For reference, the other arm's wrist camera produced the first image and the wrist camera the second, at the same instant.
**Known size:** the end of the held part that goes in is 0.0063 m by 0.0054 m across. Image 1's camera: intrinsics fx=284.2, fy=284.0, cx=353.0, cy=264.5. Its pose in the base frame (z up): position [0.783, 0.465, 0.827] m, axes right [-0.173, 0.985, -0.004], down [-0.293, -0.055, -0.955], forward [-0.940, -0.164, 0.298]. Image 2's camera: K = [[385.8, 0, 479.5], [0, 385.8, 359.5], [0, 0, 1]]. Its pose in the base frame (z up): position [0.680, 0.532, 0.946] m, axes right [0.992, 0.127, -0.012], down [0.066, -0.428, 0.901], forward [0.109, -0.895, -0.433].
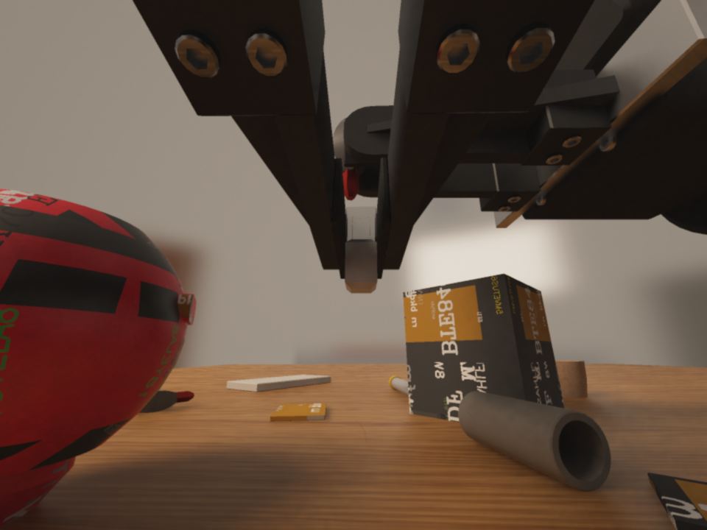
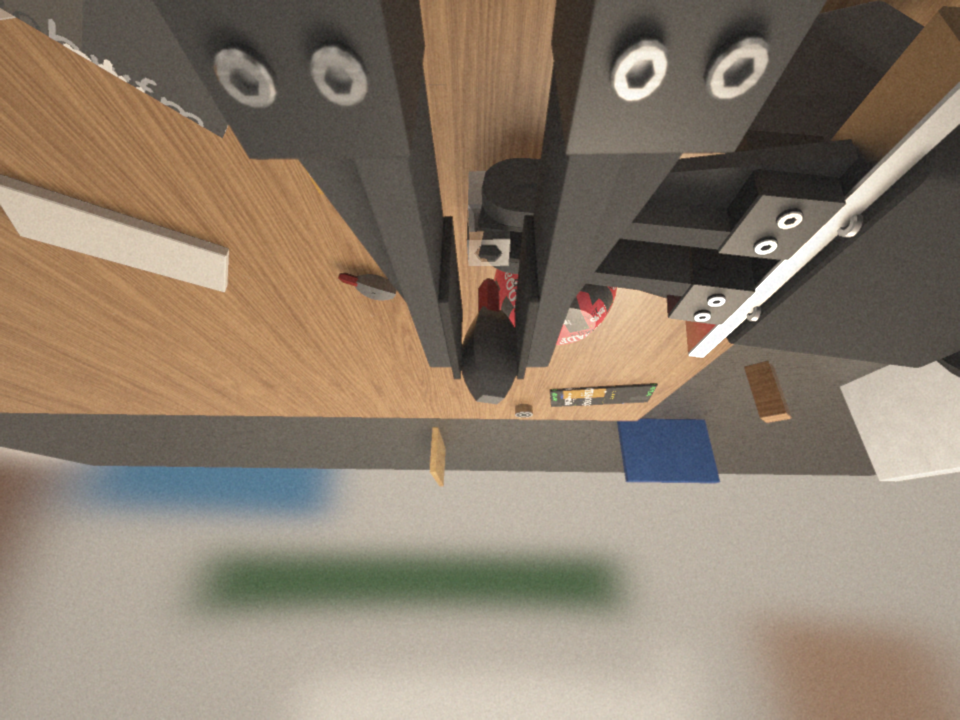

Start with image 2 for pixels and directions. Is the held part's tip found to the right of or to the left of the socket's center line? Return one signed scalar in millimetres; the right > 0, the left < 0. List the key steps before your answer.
Tip at (488,281), socket at (488,253)
Gap along the axis ≈ 6.3 mm
Pushed straight in, it lands at (488,263)
Its miss has a component of 0.4 px to the right
Scale that way ≈ 3.64 px/mm
Offset = 0.4 / 3.64 = 0.1 mm
=> +0.1
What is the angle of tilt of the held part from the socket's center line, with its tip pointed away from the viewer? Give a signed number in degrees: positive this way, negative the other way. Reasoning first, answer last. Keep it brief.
If it were straight, the held part would be seen about 52° from end-on
It's seen about 52° from end-on
Its rear end leans 52 - 52 = 0°
=> 0
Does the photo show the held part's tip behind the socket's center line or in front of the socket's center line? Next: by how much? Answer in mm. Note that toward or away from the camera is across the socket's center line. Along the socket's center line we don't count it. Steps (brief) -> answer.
Image 2: tip at (488,281), socket at (488,253)
Image 1: tip at (350,198), socket at (361,214)
Let g be the gap along the axis, d the offset away from image 2's camera, and s the offset to the right in image 2
s ≈ 0.1 mm
In image 2 it looks 7.3 mm out along the axis: 0.74 g + 0.67 d = 7.3
In image 1 it looks -4.0 mm across the axis (right is positive): -1.0 d = -4.0
Solving: g = 6.2 mm, d = 4.0 mm
=> 4.0 mm behind
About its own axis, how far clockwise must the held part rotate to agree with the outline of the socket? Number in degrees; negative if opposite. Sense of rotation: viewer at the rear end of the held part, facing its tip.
-22
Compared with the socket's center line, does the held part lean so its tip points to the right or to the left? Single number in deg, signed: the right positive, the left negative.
0
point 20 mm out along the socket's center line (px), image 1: (361,166)
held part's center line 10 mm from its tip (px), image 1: (350,174)
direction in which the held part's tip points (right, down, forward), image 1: [-0.02, 0.96, -0.29]
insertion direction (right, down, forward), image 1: [-0.01, 0.96, -0.29]
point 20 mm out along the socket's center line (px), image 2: (488,315)
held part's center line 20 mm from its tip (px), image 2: (489,345)
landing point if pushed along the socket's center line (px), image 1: (350,214)
